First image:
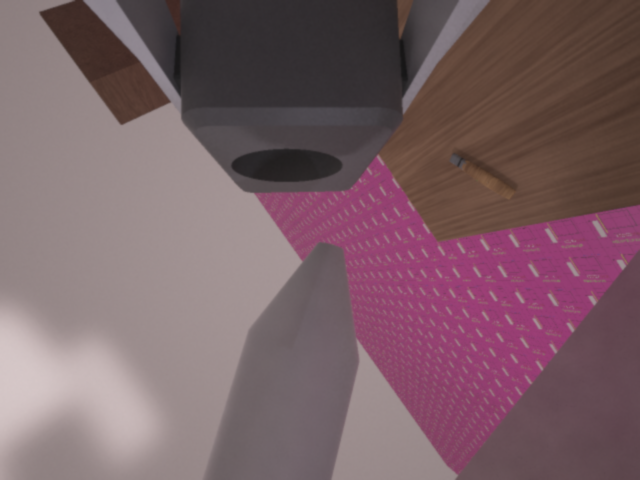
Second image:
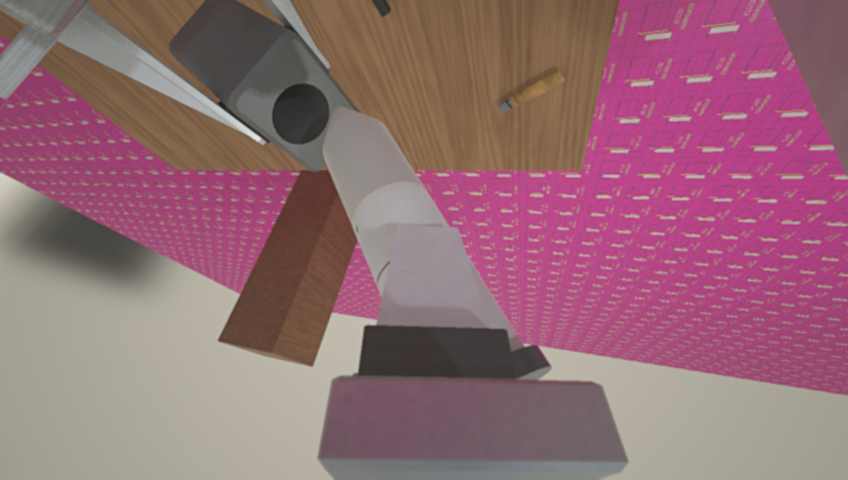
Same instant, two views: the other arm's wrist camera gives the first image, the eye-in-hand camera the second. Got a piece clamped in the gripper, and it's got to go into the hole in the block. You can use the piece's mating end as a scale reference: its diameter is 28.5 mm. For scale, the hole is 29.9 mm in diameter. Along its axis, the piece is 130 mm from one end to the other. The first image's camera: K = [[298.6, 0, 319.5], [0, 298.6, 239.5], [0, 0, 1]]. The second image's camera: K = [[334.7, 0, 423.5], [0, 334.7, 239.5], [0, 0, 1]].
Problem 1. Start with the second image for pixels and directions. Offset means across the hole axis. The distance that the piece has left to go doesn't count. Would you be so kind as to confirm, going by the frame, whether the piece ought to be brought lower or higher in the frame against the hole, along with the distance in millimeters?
Lower, 11 mm

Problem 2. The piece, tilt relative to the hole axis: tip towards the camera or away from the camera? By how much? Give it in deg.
Away, 9°

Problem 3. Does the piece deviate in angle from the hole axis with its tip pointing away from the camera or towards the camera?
Away

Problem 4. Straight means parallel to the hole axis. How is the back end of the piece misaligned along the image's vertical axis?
Tilted down

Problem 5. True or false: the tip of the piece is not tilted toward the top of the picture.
False
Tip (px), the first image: (330, 246)
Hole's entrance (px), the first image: (288, 168)
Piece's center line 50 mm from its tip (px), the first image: (275, 447)
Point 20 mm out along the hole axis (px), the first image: (290, 241)
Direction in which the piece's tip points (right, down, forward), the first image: [0.27, -0.95, 0.18]
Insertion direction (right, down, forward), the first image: [-0.03, -1.00, 0.06]
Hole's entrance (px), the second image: (302, 115)
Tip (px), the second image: (340, 114)
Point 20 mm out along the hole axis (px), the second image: (325, 132)
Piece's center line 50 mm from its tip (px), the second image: (378, 186)
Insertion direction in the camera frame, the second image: [-0.68, -0.57, 0.46]
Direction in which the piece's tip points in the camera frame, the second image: [-0.41, -0.74, 0.54]
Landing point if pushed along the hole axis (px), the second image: (314, 96)
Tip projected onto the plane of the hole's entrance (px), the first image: (327, 166)
